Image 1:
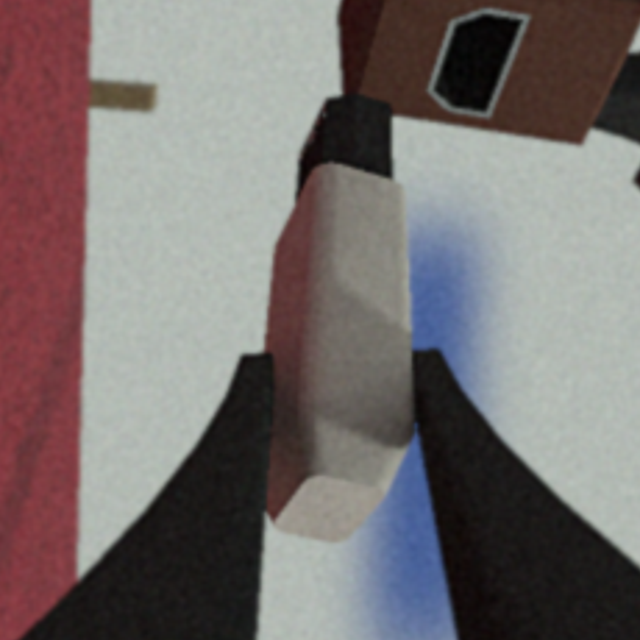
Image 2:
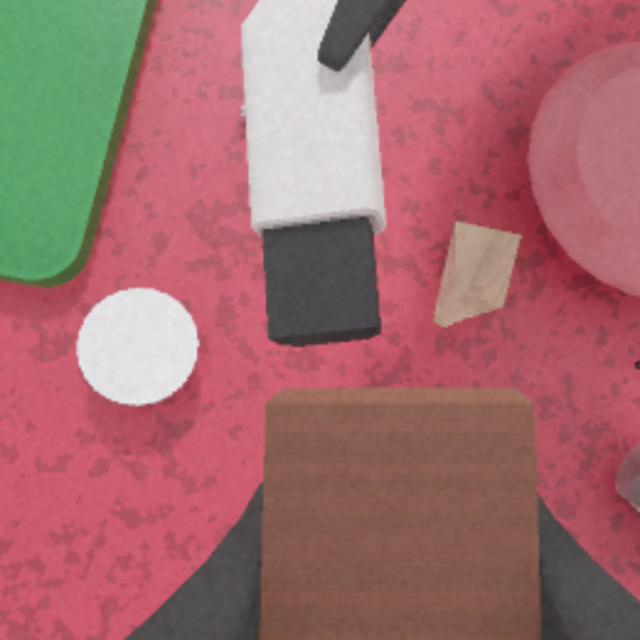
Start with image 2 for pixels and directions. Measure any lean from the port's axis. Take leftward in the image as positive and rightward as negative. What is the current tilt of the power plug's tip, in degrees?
-5°

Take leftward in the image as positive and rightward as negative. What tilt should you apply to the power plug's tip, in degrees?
5°

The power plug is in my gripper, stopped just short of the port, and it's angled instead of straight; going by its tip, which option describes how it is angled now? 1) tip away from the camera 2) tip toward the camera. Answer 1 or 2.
2

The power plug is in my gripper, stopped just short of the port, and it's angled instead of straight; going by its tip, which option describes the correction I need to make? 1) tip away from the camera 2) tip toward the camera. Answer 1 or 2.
1

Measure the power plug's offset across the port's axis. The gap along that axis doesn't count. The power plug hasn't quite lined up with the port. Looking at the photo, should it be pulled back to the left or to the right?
It should be pulled back to the right.

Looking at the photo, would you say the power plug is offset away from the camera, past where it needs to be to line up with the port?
Yes

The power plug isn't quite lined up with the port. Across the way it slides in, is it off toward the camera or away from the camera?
away

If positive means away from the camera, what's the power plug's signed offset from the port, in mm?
+20 mm
